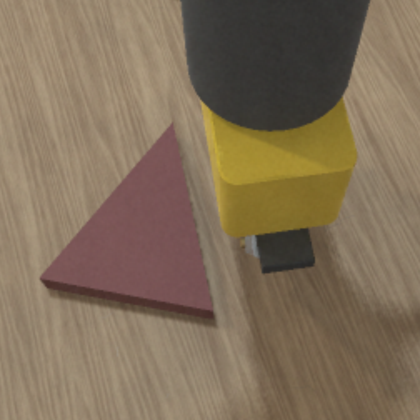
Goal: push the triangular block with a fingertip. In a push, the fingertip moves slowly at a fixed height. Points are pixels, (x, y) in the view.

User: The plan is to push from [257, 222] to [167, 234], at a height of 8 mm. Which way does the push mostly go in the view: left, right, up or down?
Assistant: left

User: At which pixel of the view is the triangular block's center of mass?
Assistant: [144, 238]

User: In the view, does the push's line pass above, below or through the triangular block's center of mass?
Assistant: Through it

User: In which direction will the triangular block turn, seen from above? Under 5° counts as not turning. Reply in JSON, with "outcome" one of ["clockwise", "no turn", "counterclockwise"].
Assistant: {"outcome": "no turn"}
